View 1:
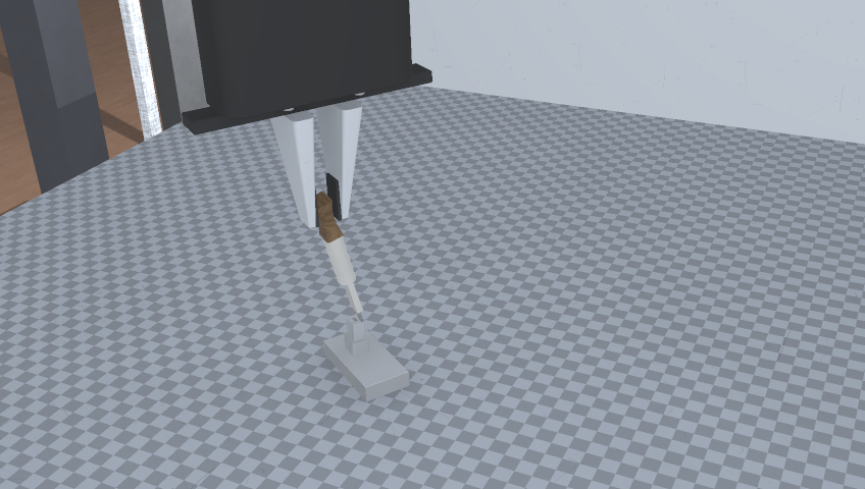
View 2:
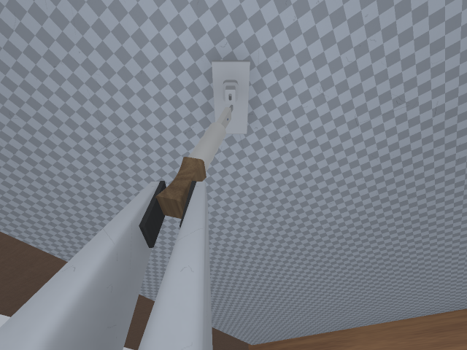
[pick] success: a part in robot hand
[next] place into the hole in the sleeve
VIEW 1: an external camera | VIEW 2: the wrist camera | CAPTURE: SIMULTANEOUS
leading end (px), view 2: (232, 106)
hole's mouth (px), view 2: (230, 97)
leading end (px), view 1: (361, 321)
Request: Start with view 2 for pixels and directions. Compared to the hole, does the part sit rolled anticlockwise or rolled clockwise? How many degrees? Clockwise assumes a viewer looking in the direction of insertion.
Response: Can't tell exactly from this view: somewhere between 20.0 degrees clockwise and 17.0 degrees anticlockwise. I'd look again from closer, or from another side.
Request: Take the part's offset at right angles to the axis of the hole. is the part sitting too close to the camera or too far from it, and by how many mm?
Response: too far from the camera, 5.5 mm
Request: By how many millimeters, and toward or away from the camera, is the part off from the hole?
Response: 5.5 mm away from the camera.
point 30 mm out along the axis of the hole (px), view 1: (350, 270)
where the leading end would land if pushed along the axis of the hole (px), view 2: (232, 105)
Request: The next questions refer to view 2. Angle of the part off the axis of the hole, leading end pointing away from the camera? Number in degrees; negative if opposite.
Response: -7.0
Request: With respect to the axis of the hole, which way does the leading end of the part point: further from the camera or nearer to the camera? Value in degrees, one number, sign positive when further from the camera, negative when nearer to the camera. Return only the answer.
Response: -7.0
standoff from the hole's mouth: 1.4 mm
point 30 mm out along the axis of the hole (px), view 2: (229, 113)
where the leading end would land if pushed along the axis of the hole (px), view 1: (361, 323)
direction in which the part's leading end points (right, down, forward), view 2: [0.25, -0.67, 0.70]
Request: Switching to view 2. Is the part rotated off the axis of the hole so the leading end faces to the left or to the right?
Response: right
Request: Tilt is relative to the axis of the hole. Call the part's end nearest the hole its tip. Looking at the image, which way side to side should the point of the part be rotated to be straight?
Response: Left
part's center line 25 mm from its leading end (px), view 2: (220, 125)
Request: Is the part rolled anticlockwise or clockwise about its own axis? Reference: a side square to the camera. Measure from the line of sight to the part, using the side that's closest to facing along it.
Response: anticlockwise
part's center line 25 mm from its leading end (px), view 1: (349, 287)
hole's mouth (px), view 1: (354, 319)
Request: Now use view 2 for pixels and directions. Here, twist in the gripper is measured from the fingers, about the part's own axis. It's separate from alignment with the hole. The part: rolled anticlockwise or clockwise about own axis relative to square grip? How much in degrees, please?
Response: Unclear from this view: somewhere between 16.0 degrees clockwise and 20.0 degrees anticlockwise. A closer look or another angle would help.
